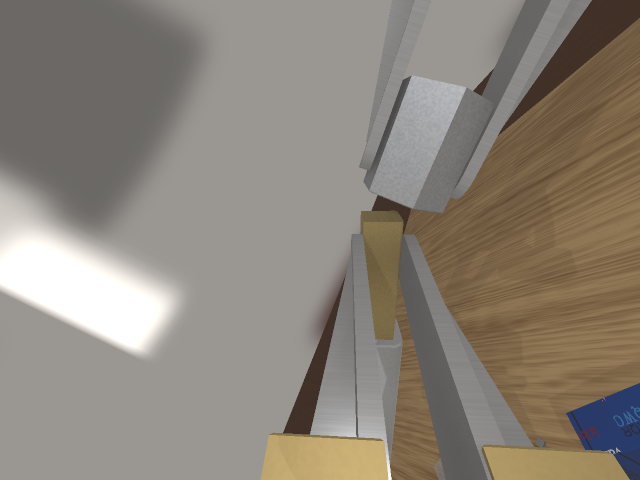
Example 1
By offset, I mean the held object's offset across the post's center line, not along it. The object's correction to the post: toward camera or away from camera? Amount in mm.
Toward camera, 3.9 mm.
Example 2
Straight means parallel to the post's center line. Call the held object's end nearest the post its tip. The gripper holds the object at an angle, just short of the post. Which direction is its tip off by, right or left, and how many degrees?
Left, 18 degrees
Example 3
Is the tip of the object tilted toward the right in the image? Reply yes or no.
no
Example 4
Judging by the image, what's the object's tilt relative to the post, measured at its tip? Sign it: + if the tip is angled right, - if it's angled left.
-18°
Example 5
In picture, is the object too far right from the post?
Yes
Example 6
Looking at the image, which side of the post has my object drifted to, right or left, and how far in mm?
Right, 5.9 mm
